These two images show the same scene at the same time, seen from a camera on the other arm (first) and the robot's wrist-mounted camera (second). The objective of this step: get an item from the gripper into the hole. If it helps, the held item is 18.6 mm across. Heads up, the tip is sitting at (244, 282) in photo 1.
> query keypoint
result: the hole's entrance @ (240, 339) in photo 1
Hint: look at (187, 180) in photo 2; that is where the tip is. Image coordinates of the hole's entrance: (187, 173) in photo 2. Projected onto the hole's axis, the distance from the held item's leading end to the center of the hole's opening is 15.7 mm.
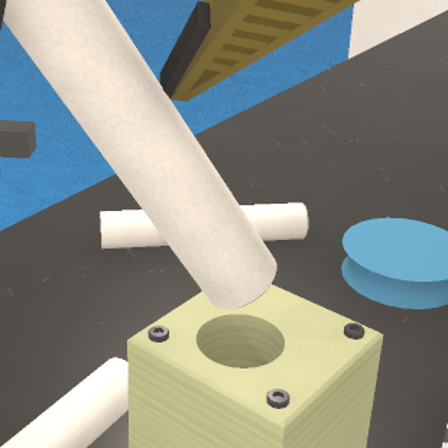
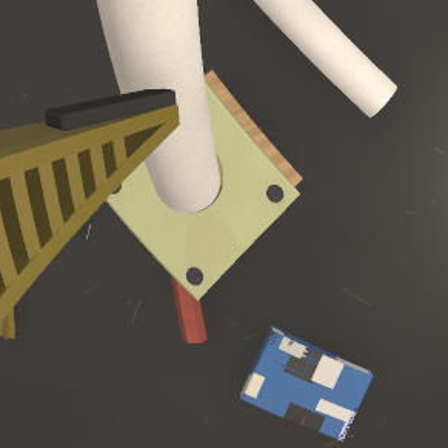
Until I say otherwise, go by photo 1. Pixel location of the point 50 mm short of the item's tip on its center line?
(134, 123)

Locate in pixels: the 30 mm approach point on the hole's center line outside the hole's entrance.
(246, 234)

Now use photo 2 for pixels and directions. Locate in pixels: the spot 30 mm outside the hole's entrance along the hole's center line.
(175, 184)

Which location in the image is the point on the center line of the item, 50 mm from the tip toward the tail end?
(157, 59)

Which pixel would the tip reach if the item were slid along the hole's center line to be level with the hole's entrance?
(192, 175)

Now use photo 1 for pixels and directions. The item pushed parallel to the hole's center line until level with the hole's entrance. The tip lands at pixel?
(241, 335)

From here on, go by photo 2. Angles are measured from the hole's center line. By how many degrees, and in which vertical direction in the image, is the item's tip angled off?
31° down

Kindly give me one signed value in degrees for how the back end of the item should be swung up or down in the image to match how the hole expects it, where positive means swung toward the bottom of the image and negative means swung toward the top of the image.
+31°

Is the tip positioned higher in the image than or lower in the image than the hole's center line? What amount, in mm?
lower, 0.3 mm

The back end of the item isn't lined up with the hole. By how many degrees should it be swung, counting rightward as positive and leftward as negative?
+4°
